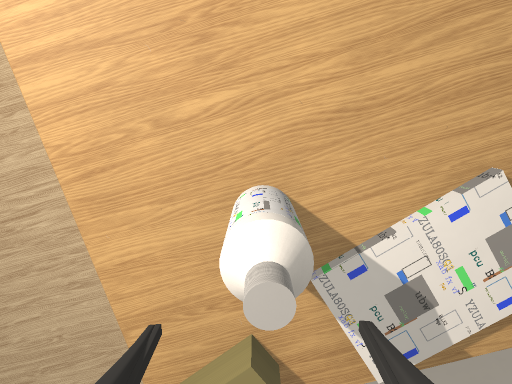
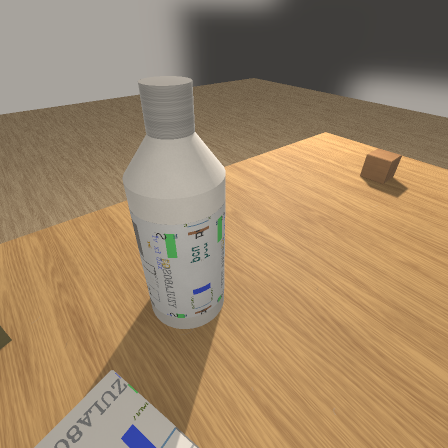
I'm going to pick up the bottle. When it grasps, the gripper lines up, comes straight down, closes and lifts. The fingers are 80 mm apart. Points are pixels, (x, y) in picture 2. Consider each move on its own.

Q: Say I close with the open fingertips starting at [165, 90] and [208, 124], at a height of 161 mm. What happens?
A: It slips out as the fingers close.

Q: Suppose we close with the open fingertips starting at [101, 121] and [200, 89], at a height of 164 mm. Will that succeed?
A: Yes

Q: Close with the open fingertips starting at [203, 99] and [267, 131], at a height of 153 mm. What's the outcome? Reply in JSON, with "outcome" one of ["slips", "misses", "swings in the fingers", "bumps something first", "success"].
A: {"outcome": "misses"}

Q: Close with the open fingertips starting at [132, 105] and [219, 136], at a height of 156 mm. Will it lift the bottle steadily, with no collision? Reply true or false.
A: true

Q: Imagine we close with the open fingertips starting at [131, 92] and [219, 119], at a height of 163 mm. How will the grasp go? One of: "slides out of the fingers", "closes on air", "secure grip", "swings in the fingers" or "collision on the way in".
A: secure grip

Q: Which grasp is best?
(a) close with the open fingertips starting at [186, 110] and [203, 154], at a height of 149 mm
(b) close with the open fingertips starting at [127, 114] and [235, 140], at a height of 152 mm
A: (b)

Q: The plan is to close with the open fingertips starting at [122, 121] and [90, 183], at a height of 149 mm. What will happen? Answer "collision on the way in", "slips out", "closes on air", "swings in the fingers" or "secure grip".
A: closes on air

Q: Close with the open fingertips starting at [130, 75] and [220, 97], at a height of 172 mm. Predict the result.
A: It's held firmly, and lifts cleanly.

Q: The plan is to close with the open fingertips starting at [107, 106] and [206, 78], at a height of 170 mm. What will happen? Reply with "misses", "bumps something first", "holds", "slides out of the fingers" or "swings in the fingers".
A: holds
